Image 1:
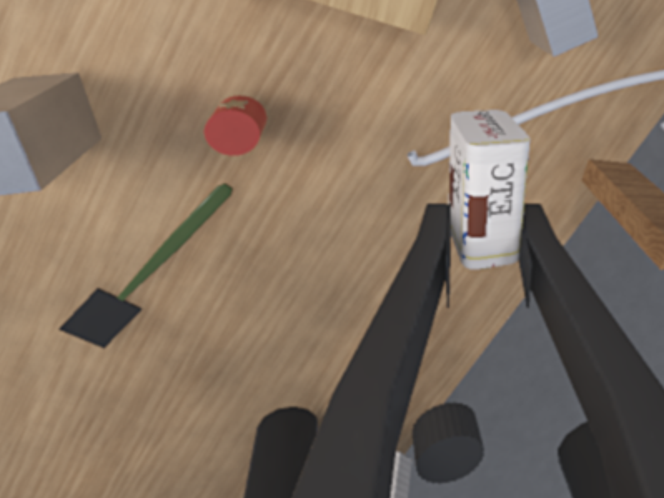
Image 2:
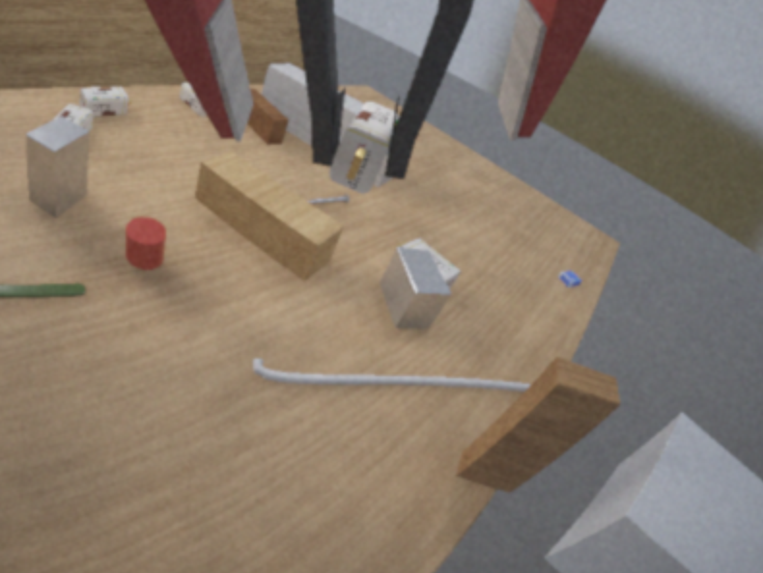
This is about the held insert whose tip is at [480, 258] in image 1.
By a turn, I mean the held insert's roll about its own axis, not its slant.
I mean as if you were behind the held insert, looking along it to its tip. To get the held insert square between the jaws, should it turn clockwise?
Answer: Yes
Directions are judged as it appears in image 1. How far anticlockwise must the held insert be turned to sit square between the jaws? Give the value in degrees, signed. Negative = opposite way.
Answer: -14
